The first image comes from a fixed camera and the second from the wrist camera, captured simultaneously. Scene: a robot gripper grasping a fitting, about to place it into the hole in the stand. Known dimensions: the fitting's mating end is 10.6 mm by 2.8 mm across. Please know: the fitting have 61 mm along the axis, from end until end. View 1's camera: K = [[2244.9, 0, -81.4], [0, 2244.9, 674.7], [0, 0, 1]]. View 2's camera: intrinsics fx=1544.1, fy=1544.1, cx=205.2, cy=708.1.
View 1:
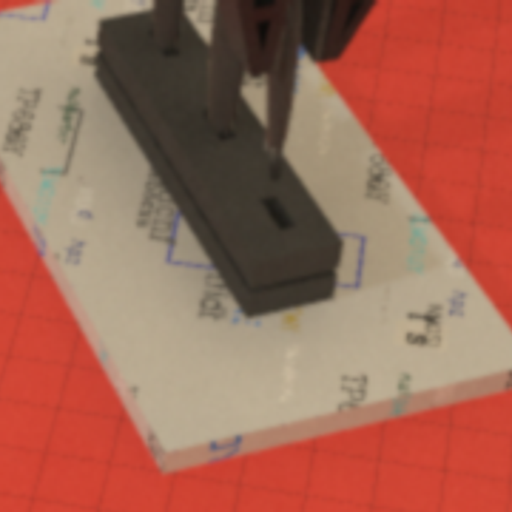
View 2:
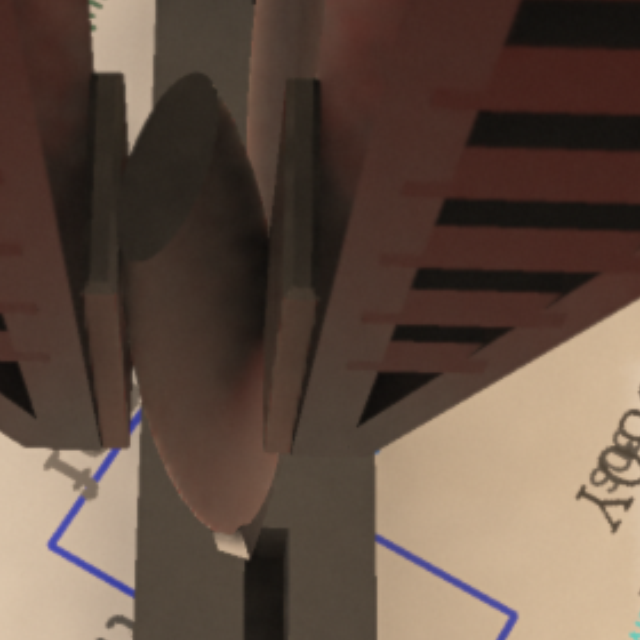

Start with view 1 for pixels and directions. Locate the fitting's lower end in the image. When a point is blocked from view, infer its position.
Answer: [272, 169]
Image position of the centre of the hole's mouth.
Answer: [278, 212]
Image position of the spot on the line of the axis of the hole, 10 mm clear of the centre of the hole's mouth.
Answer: [283, 179]
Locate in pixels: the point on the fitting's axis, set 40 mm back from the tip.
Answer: [284, 44]
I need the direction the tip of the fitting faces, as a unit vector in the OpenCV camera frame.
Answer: [0.07, 0.50, 0.86]
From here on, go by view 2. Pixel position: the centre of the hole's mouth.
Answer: [266, 586]
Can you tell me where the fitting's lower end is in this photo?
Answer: [256, 509]
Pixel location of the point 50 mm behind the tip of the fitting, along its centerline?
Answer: [193, 265]
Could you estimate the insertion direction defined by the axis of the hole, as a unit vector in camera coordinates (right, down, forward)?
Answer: [-0.02, 0.28, 0.96]
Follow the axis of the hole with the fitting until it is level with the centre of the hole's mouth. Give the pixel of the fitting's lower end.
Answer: [251, 555]
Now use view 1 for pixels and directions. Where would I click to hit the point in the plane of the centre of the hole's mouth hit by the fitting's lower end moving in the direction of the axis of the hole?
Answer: [267, 206]
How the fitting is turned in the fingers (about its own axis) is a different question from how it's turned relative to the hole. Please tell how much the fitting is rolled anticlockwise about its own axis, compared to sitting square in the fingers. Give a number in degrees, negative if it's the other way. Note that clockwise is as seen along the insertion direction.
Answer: -18
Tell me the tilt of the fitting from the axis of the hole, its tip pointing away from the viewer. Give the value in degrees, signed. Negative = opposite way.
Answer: 10
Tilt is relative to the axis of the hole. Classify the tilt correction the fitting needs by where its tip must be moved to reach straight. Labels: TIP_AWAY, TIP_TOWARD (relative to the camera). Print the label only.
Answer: TIP_TOWARD
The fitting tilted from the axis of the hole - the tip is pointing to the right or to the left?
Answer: Right
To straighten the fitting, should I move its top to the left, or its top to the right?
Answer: Top to the right
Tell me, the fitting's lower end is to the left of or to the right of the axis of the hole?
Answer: Left
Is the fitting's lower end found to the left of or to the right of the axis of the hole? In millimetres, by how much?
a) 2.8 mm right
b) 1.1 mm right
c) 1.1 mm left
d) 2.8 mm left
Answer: d
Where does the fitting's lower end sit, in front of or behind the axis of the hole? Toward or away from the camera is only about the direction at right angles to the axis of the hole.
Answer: Behind
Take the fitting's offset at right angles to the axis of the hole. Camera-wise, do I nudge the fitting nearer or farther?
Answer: nearer
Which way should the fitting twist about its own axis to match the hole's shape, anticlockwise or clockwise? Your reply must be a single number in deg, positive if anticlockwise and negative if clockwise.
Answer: 18
